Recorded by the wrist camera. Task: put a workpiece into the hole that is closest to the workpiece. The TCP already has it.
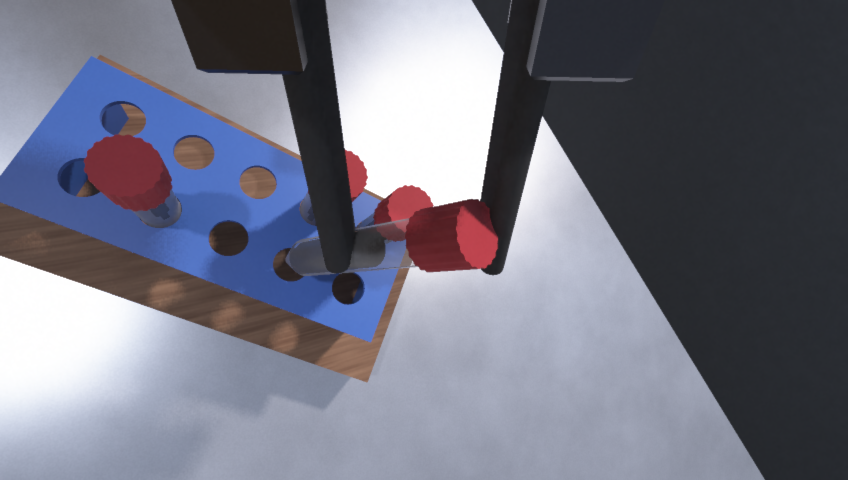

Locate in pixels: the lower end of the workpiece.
(289, 259)
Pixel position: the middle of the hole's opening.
(291, 264)
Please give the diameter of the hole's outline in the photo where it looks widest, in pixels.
36 px
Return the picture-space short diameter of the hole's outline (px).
34 px
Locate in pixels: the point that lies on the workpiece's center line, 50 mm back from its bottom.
(385, 246)
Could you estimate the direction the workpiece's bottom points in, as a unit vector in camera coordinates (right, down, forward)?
[-0.73, 0.10, 0.68]
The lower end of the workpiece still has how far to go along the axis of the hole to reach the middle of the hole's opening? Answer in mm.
Can't tell exactly when looking along the axis: probably 3 to 20 mm. A side view would help.
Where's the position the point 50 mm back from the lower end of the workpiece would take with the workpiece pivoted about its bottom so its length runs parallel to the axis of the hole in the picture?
(310, 234)
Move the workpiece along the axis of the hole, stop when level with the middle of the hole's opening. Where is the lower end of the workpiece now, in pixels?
(287, 262)
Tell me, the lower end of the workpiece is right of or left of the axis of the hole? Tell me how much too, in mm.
Left, 1.5 mm
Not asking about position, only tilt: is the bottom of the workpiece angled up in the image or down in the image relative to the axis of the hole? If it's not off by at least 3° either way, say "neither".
neither
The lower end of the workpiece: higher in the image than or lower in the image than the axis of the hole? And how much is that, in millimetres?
Higher, 0.5 mm
